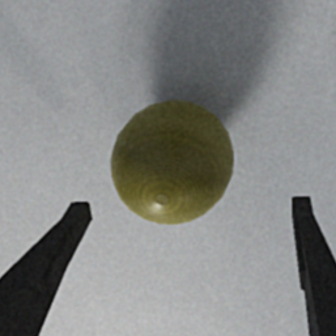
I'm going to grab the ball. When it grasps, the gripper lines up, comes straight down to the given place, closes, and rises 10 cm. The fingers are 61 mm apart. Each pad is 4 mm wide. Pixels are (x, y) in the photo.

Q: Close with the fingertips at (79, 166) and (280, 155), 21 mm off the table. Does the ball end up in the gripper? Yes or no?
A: Yes
